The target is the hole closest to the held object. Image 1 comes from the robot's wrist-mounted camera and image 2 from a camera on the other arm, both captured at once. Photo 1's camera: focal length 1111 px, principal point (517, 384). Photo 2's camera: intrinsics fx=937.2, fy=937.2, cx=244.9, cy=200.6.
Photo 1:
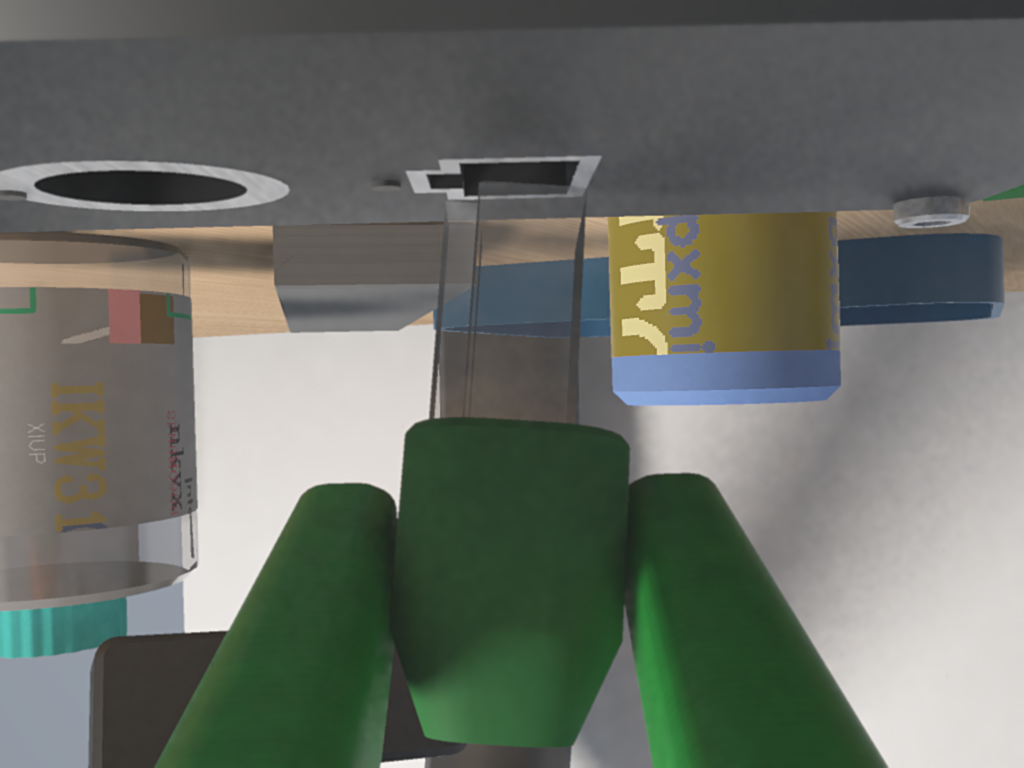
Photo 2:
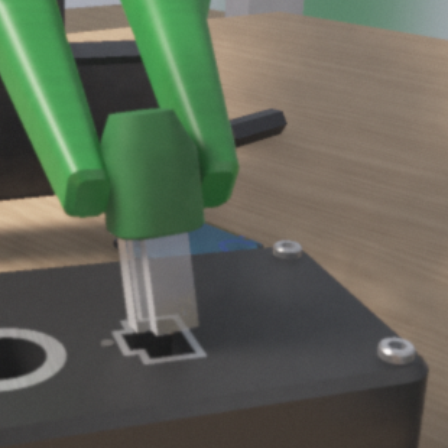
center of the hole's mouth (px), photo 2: (162, 338)
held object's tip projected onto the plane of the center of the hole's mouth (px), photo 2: (166, 337)
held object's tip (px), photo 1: (530, 216)
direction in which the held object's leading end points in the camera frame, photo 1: [0.06, -0.98, 0.21]
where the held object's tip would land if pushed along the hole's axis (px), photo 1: (529, 178)
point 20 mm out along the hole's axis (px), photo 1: (526, 481)
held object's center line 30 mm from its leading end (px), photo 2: (143, 131)
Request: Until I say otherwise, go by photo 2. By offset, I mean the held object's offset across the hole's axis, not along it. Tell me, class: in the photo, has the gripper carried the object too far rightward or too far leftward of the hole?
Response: It has carried it too far rightward.
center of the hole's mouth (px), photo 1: (517, 179)
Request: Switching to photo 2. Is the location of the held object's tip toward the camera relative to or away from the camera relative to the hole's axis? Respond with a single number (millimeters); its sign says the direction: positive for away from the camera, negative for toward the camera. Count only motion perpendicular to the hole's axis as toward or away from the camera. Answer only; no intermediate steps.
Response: 0.3
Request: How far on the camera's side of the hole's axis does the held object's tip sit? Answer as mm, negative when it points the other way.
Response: -0.3
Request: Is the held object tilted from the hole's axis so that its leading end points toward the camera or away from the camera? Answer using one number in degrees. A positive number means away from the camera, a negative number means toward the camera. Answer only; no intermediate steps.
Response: -10
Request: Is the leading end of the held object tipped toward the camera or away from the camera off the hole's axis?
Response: toward
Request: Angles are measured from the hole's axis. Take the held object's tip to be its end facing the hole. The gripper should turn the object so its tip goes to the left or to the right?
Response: So the tip goes to the left.
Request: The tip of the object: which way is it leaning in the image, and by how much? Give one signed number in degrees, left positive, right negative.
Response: -9°
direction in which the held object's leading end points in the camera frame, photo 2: [0.11, 0.98, 0.16]
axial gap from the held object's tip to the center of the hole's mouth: 2.5 mm
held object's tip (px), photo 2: (167, 323)
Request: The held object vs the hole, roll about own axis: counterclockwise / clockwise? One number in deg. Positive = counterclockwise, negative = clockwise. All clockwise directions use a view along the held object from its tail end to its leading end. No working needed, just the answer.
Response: 1
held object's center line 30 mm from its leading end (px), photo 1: (502, 685)
